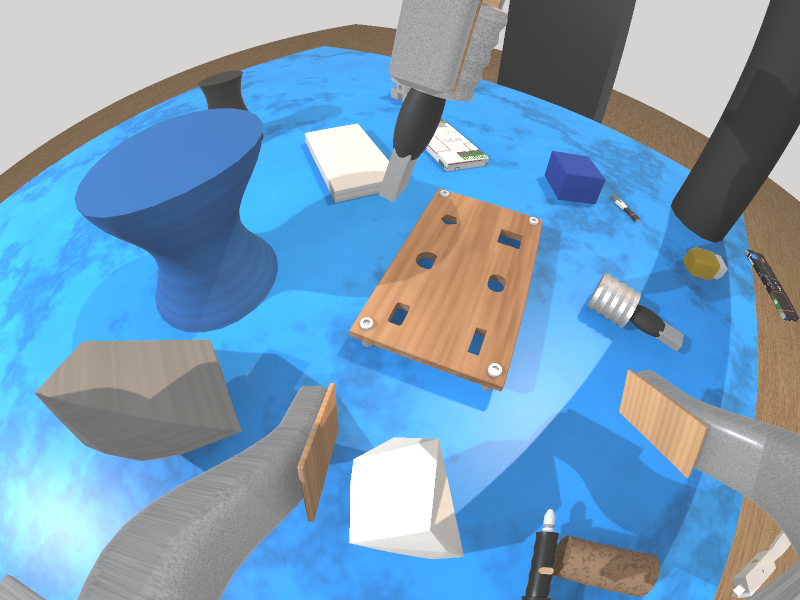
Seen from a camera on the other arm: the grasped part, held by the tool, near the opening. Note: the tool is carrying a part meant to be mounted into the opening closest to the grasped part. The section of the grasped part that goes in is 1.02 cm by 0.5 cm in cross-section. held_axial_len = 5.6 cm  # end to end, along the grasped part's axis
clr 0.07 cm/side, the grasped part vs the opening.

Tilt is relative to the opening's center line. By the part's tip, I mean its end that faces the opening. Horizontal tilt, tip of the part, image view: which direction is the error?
Left

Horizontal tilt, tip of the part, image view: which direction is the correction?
Right

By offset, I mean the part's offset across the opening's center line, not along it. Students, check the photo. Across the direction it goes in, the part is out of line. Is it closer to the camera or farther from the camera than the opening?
Closer

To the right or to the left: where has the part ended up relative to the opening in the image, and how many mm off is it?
To the left, 4.0 mm

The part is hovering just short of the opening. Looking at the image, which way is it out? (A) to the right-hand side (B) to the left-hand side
B

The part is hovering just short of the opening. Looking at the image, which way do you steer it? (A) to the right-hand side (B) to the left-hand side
A
